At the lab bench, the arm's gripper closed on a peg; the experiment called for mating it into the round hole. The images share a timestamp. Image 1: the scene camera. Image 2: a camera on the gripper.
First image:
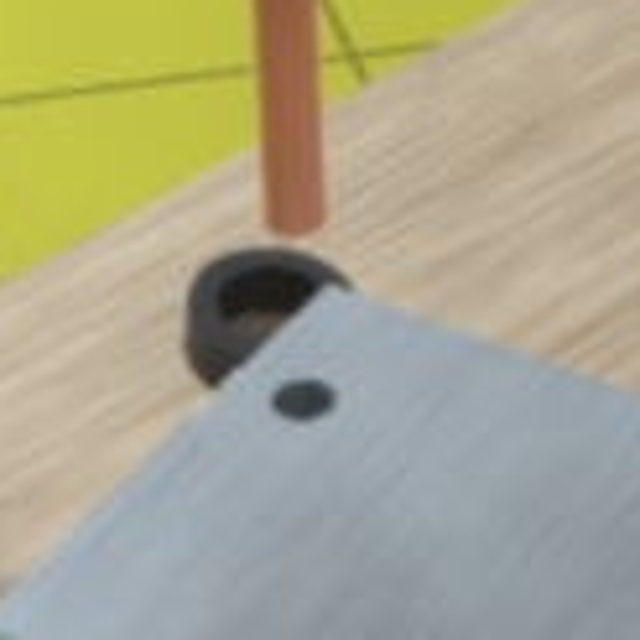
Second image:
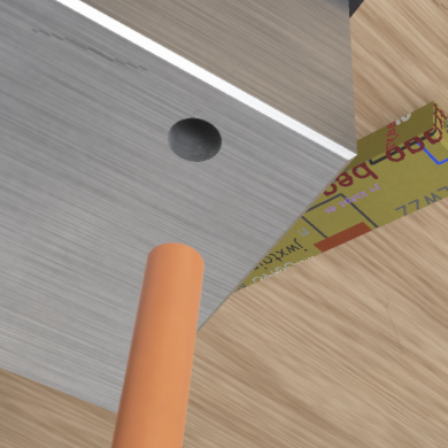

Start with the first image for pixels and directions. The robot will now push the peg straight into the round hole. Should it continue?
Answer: Yes. It's lined up and straight, so slide it straight in.
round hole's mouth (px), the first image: [303, 400]
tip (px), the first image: [294, 219]
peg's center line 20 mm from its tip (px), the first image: [285, 47]
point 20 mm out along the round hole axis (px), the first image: [296, 242]
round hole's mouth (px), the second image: [194, 140]
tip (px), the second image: [175, 264]
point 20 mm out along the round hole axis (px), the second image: [178, 246]
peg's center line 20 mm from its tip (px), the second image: [152, 411]
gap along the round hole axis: 0.023 m
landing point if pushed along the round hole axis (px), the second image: [194, 139]
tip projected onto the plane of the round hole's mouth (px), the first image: [303, 400]
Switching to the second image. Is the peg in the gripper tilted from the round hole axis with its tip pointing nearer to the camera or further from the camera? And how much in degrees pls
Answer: 0 degrees
